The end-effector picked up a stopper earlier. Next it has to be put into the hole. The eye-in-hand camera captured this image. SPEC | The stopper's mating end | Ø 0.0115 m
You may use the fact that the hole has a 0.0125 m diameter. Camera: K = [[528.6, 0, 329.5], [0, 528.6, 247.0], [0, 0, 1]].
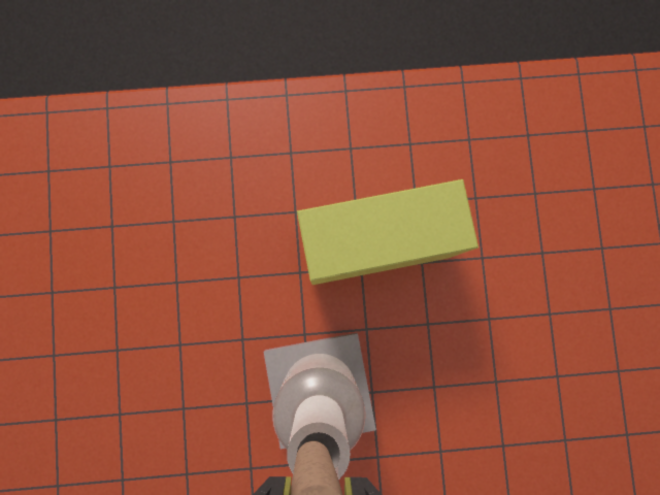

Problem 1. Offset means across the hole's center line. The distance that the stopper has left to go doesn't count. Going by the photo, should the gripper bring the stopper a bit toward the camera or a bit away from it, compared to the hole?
A bit toward the camera, 1.2 mm.
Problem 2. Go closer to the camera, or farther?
Closer.
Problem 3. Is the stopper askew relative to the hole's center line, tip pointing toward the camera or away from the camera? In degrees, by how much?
away, 1.5°
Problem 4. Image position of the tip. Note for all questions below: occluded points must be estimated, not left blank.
(313, 459)
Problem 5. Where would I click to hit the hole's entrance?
(318, 454)
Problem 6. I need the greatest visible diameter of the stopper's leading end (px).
36 px
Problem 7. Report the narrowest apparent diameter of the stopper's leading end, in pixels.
34 px
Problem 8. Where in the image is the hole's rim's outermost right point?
(340, 455)
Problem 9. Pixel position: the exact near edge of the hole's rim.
(319, 432)
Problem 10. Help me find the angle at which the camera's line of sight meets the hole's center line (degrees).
15.6°
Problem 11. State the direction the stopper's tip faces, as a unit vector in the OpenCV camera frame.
[-0.06, 0.13, 0.99]
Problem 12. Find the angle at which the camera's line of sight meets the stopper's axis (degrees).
14.7°
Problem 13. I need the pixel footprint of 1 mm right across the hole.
3.5
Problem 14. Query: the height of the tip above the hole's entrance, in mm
0.4 mm
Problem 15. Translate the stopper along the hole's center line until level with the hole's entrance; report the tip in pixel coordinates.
(313, 458)
